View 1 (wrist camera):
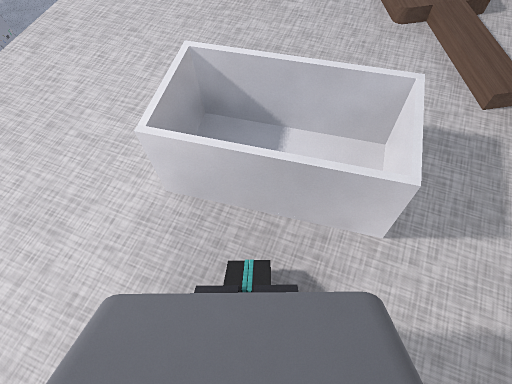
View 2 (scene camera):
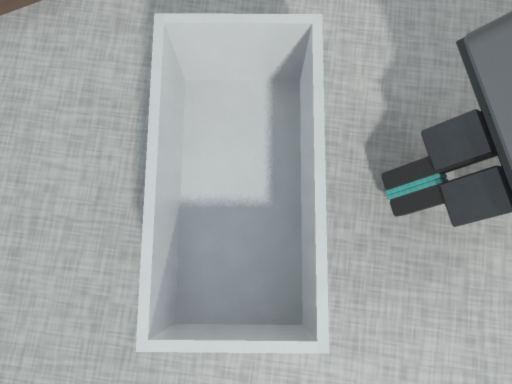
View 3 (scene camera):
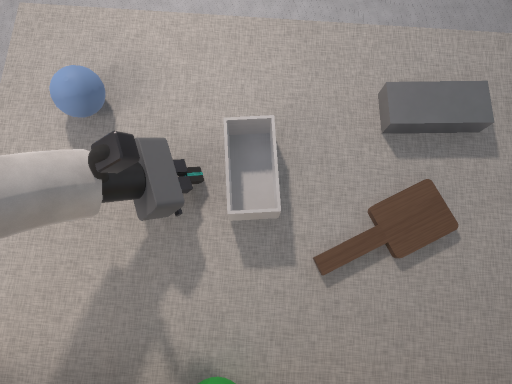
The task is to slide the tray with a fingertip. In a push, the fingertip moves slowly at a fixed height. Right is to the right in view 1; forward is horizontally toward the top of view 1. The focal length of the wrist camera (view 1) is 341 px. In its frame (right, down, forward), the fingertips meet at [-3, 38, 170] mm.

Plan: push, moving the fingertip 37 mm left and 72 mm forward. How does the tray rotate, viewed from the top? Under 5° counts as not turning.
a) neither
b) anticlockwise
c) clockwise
c

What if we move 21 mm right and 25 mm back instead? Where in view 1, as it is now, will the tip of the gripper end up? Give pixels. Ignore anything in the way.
[295, 320]

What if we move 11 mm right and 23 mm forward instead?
[270, 226]

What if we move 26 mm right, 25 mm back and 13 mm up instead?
[308, 315]

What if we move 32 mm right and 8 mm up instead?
[315, 263]
